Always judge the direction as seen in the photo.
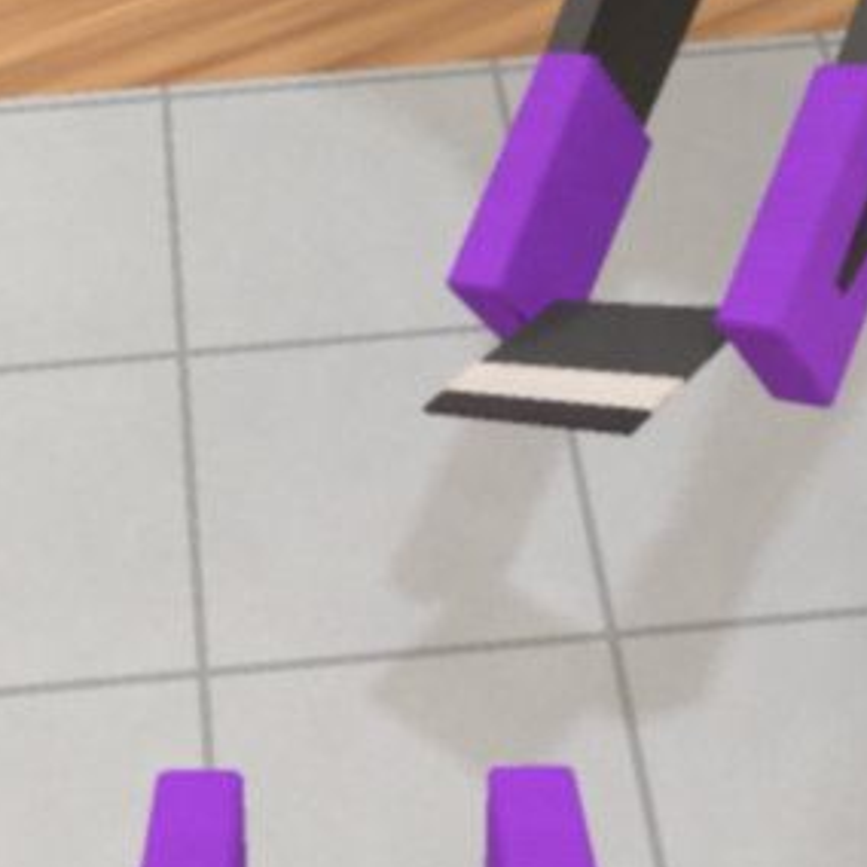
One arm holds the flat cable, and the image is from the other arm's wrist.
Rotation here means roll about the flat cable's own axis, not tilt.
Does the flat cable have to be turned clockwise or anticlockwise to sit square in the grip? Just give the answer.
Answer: clockwise
